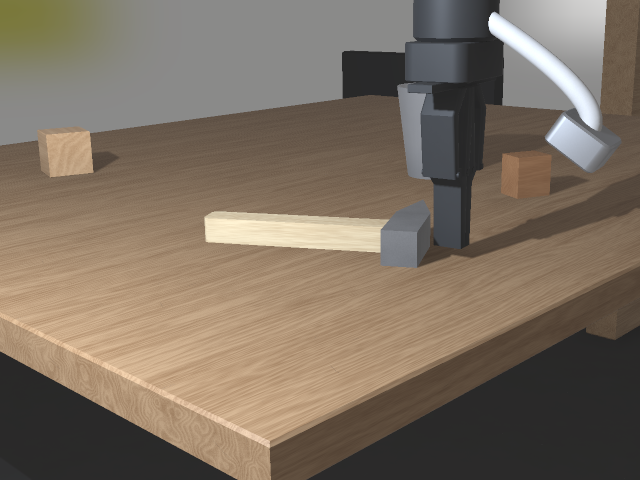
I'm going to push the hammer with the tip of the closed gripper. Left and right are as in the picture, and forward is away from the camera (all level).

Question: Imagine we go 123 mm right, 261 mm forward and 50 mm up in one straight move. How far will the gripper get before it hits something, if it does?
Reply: All the way
